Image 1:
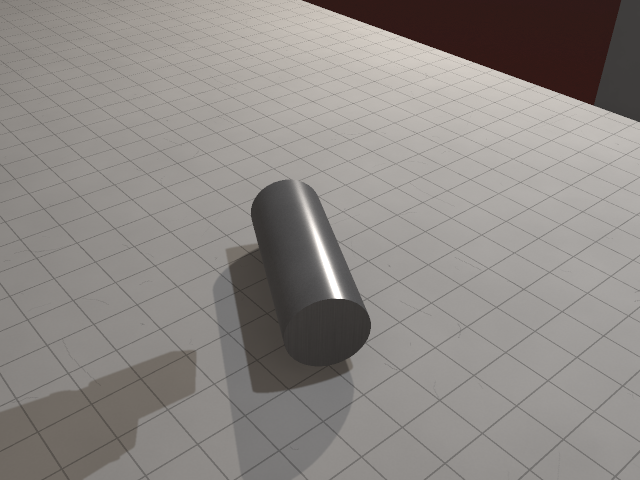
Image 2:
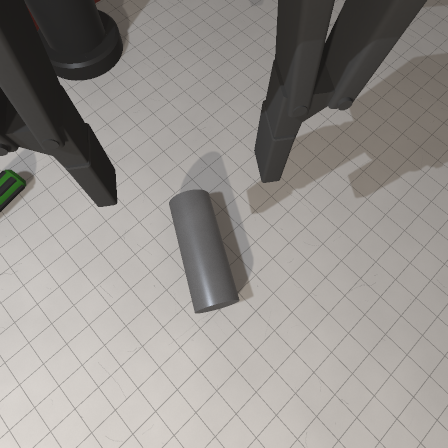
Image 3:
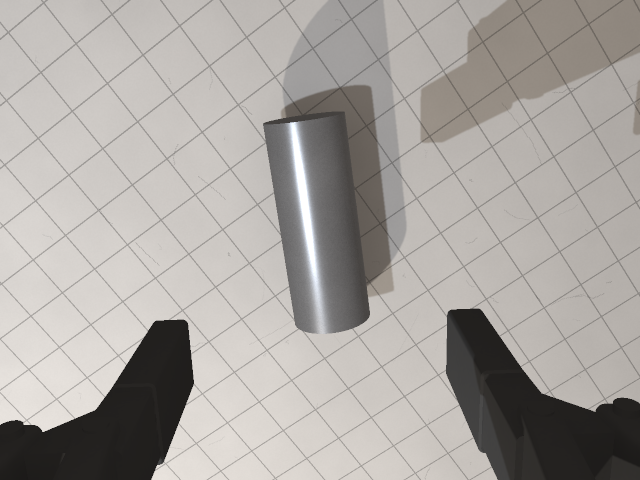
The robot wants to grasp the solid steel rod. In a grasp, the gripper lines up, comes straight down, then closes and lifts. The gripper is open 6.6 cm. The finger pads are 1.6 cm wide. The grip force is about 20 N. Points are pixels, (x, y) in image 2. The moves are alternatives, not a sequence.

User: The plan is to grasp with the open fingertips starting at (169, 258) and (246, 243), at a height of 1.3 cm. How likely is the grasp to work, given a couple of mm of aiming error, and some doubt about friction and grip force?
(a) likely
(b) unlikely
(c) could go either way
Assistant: a

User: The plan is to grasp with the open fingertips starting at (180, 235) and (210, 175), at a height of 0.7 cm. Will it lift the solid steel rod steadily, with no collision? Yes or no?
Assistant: No

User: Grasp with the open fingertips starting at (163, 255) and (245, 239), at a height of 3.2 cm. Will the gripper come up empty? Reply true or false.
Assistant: true

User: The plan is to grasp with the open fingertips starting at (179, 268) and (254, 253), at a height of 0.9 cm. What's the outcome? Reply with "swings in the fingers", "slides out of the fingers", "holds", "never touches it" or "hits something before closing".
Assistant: holds

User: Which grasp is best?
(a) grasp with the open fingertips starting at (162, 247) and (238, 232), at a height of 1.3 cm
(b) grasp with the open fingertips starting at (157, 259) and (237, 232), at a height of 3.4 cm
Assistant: (a)

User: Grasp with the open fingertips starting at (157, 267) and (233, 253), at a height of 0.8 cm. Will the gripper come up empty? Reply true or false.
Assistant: false

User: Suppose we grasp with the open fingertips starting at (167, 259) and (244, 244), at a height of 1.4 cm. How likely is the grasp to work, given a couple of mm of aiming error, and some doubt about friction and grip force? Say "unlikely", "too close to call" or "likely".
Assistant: likely

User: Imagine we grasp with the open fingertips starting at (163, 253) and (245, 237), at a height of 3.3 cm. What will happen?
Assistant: It slips out of the fingers as they lift.

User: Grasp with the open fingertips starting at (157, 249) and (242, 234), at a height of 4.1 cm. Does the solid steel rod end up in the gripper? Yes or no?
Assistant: No

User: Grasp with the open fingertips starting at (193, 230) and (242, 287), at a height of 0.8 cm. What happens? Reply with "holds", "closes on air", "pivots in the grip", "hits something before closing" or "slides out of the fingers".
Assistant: hits something before closing

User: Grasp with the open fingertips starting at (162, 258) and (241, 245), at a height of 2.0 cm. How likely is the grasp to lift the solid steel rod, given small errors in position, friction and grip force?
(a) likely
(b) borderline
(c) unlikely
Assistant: b

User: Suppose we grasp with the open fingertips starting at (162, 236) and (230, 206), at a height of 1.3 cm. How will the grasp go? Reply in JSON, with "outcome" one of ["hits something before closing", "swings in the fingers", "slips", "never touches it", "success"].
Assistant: {"outcome": "swings in the fingers"}
